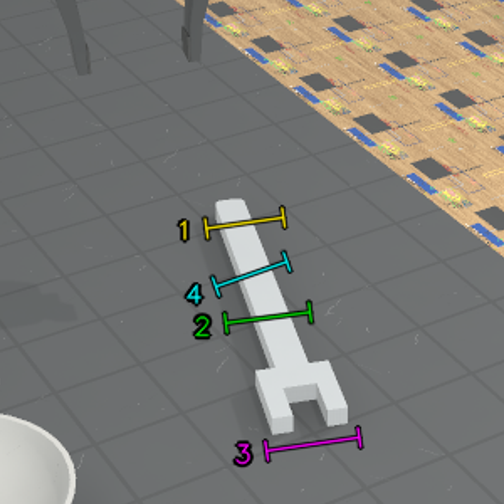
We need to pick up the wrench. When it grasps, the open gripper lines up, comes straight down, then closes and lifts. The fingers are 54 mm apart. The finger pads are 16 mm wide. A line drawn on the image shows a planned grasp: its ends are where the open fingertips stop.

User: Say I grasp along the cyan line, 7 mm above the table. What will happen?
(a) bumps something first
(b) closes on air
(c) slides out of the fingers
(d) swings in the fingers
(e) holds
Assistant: d
